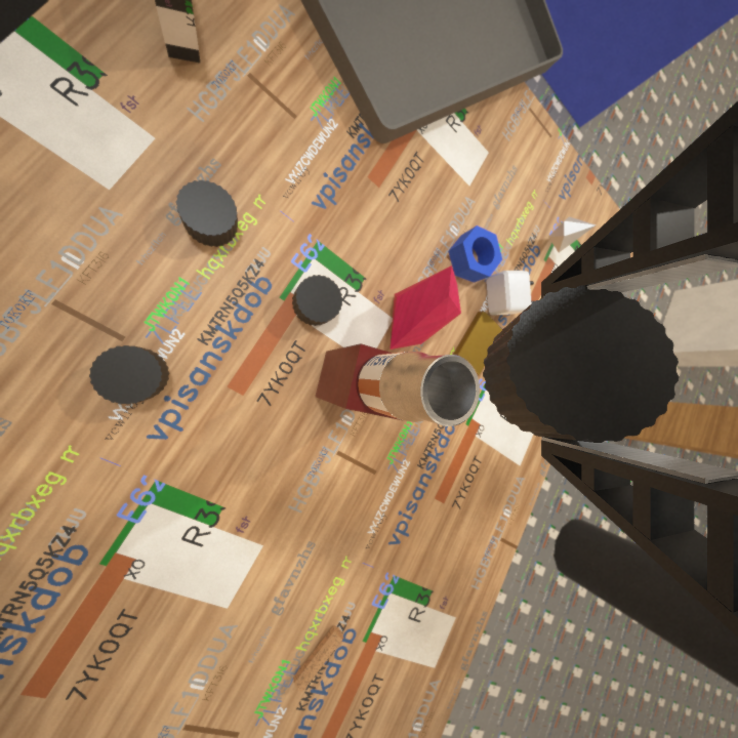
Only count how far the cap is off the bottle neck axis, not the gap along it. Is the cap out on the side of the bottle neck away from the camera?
Yes

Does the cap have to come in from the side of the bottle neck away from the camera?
Yes

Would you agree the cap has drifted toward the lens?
No

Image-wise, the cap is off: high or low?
High

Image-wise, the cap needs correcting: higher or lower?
Lower

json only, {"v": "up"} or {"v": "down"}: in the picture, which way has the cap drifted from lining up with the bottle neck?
{"v": "up"}

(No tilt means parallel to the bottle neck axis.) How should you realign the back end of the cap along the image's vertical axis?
Tilt it down

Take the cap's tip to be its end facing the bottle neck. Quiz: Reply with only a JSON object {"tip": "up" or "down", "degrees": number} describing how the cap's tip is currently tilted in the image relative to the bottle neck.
{"tip": "down", "degrees": 8}

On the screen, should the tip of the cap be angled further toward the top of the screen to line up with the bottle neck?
Yes

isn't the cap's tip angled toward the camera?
no
